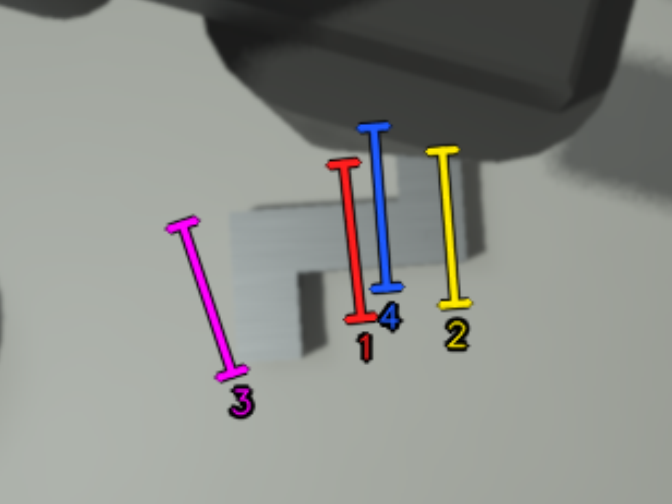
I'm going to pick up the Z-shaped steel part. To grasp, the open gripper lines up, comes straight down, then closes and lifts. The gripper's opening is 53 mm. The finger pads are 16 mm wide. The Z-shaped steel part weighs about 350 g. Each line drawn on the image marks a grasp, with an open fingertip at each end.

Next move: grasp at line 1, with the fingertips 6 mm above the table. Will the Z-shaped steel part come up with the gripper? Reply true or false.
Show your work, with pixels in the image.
Open fingertips: (343, 163) and (361, 318)
Way in: clear.
The fingers overlap it by 9 mm from their tips.
Width at the pads: 21 mm
Once gripped, the pads press on it head-on.
Weight: about 350 g
Center of mass: (348, 238), 1 mm horizontally from the middle of where it's gripped
The pads can hold that.
Answer: true
